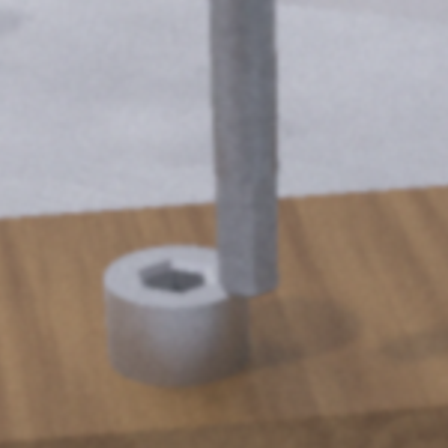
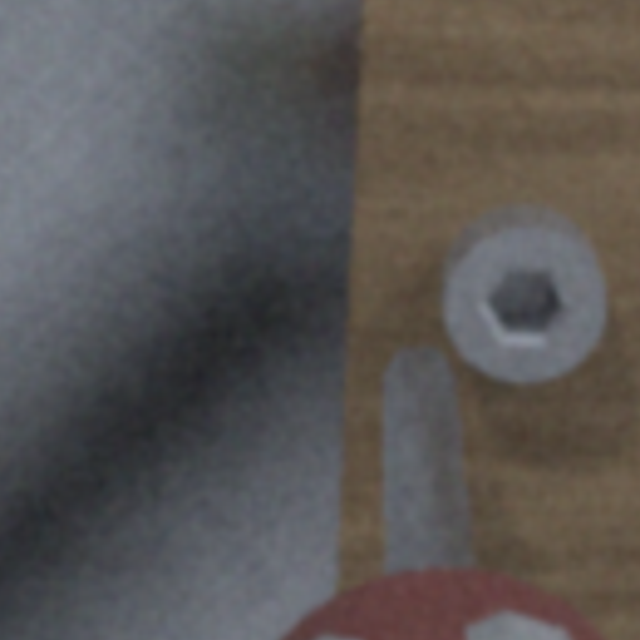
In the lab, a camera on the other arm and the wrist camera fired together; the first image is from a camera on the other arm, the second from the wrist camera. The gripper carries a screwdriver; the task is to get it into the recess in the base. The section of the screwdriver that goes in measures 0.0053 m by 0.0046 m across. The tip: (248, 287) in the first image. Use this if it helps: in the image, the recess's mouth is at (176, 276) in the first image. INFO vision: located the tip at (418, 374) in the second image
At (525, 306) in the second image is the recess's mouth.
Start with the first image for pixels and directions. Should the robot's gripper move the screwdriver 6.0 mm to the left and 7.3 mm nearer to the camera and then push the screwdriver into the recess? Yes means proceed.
No. That move goes the wrong way. Turn the screwdriver 4° clockwise, as seen from its back end. Shift the screwdriver 6.0 mm to the left and 7.3 mm further from the camera. Then push it straight in.

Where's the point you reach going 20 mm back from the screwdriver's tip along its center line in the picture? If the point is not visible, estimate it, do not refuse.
(243, 49)

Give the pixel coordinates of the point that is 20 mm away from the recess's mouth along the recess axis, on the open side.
(167, 46)

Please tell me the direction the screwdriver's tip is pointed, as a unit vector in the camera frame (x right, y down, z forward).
[0.01, 0.81, 0.59]

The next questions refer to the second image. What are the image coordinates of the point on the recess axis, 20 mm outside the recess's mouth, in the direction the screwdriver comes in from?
(542, 390)

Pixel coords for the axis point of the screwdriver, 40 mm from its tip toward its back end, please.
(431, 591)

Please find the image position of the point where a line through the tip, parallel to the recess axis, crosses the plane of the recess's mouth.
(418, 365)

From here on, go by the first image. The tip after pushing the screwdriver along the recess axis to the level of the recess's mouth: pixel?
(248, 310)
